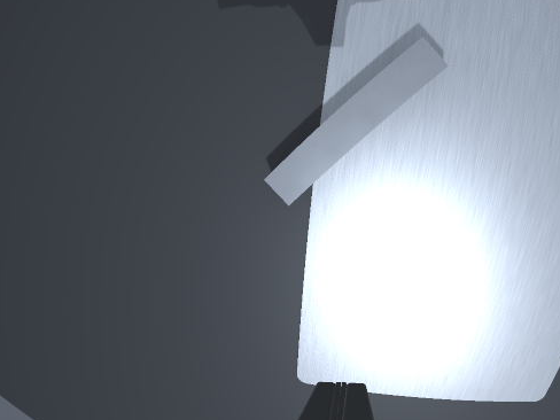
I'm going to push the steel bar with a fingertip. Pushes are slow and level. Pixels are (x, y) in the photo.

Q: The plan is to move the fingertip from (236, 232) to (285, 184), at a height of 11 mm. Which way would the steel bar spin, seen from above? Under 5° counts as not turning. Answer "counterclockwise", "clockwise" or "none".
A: none
